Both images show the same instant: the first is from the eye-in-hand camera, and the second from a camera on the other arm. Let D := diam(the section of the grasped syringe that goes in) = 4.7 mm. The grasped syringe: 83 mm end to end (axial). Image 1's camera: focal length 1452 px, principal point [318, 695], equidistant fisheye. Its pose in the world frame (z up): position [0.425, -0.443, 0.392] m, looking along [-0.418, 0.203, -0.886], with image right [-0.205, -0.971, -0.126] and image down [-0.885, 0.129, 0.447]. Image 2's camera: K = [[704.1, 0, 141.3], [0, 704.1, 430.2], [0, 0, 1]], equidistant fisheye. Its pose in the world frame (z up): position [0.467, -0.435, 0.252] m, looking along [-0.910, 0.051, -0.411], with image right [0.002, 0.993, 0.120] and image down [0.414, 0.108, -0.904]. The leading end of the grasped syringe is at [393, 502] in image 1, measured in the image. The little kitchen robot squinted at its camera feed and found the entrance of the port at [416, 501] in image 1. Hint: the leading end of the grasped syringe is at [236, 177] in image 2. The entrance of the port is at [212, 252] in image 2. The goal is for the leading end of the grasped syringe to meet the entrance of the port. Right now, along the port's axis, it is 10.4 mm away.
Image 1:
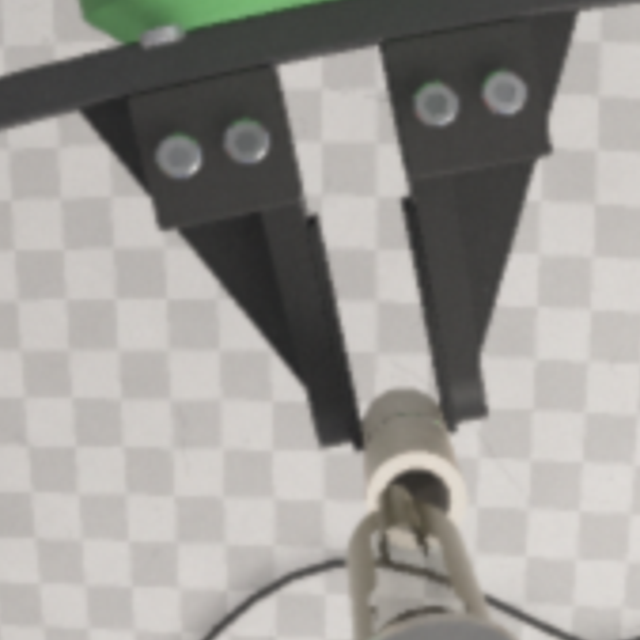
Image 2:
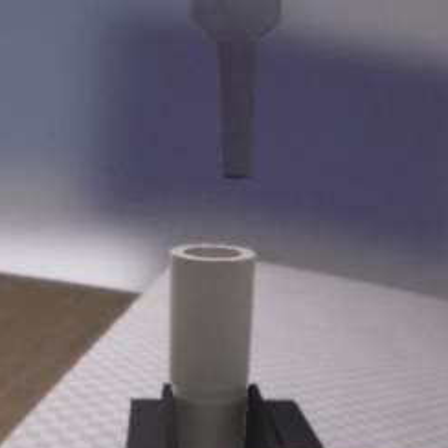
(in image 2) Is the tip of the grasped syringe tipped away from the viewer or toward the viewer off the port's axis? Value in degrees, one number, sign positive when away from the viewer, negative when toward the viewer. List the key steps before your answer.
Tip at [236, 177]
20 mm back along its center line: [235, 18]
If it were straight, that would be at [239, 19]
The difference has a component of 0.7 px toward the viewer
At about 1.12 px/mm, that's 0.7 / 1.12 = 0.6 mm
Its rear end leans asin(0.6 / 20) = 2° that way, so its tip points away from the viewer
So: 2

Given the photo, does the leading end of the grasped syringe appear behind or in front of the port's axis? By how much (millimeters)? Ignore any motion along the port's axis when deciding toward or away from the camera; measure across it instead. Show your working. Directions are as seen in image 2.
Image 2: tip at [236, 177], port at [212, 252]
Image 1: tip at [393, 502], port at [416, 501]
Let g be the gap along the axis, d the offset away from image 2's camera, and s the offset to the right in image 2
s ≈ 2.7 mm
In image 2 it looks 9.6 mm out along the axis: 0.98 g + 0.19 d = 9.6
In image 1 it looks -0.2 mm out along the axis: 0.29 g + 0.95 d - 0.1 s = -0.2
Solving: g = 10.4 mm, d = -3.1 mm
So: 3.1 mm in front
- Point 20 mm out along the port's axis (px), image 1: [426, 559]
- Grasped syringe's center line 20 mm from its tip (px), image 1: [406, 558]
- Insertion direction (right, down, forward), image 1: [0.01, -0.41, 0.91]
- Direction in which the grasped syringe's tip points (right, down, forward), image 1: [-0.01, -0.38, 0.92]
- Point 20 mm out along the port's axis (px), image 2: [215, 101]
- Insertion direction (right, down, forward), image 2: [0.00, 0.90, 0.43]
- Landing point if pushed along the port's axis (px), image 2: [233, 257]
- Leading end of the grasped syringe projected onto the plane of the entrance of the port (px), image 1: [390, 475]

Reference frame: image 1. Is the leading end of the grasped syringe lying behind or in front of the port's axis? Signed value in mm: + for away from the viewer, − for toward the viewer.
-3.4

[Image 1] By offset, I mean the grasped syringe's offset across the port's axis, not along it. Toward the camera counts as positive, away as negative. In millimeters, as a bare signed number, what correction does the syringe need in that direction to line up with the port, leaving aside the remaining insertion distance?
-3.4
